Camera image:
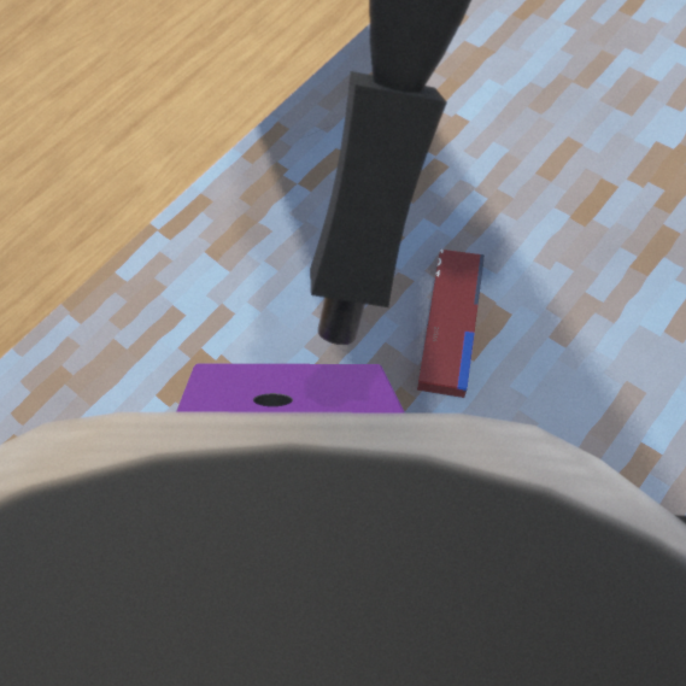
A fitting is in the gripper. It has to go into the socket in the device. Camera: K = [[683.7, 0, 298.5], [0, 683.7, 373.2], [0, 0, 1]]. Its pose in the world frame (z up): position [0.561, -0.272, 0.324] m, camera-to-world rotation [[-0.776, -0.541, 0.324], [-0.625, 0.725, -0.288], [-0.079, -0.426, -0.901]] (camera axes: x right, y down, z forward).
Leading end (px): [336, 334]
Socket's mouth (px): [272, 399]
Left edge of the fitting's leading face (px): [317, 331]
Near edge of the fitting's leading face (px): [336, 344]
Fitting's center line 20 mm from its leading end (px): [370, 194]
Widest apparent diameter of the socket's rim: 38 px
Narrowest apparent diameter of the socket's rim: 13 px
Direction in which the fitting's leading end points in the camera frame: [-0.18, 0.82, 0.54]
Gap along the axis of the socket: 14.6 mm
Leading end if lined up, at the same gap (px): [272, 312]
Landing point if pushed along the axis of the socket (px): [333, 433]

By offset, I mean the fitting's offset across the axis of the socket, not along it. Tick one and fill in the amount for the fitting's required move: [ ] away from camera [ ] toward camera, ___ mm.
Away from camera, 13.8 mm

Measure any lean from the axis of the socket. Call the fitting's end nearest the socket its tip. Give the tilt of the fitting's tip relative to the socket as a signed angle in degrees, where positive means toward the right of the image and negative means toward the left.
-9.7°

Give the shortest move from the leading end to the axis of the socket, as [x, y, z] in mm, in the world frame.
[13.8, -1.1, -9.3]

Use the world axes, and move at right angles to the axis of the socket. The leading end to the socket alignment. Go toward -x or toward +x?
+x

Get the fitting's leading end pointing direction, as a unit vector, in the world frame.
[-0.13, 0.55, -0.83]

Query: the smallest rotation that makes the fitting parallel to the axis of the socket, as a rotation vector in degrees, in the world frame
[8, 15, 8]

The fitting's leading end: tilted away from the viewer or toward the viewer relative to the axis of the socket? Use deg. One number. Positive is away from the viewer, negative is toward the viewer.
+15.9
